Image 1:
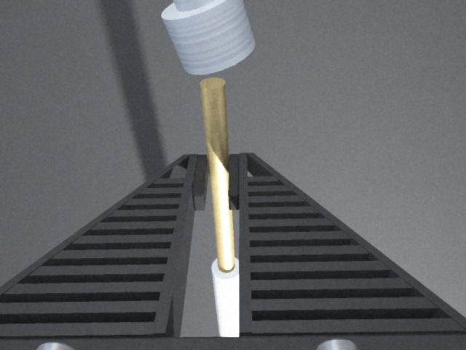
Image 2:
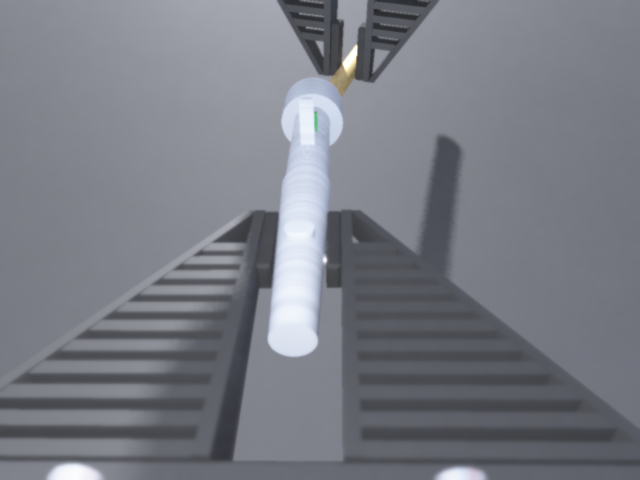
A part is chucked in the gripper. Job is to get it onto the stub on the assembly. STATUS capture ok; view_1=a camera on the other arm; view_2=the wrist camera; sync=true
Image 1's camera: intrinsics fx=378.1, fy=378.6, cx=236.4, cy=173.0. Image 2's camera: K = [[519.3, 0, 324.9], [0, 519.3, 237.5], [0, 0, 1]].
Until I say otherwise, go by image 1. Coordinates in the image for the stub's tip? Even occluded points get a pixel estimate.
(212, 82)
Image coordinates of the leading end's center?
(219, 56)
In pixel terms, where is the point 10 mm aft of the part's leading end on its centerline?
(201, 5)
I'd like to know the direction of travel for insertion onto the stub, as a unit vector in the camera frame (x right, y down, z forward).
[0.03, 0.78, 0.62]
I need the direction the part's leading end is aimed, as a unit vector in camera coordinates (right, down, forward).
[0.30, 0.72, 0.62]
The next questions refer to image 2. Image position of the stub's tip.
(327, 100)
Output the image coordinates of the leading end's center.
(313, 105)
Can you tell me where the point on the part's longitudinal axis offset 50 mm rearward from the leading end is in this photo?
(303, 215)
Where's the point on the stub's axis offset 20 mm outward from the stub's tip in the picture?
(303, 133)
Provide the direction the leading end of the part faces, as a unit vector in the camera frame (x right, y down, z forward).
[0.02, -0.61, 0.79]
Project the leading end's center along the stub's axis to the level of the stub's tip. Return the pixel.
(320, 95)
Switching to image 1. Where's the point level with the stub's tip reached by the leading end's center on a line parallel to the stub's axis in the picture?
(221, 84)
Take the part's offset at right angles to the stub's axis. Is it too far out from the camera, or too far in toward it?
Too far in toward the camera, 1 mm.
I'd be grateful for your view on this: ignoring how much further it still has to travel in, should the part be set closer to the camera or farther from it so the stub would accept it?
farther
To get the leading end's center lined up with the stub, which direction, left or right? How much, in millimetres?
left, 2 mm
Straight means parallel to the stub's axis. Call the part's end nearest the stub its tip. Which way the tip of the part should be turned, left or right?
It should be turned to the left.
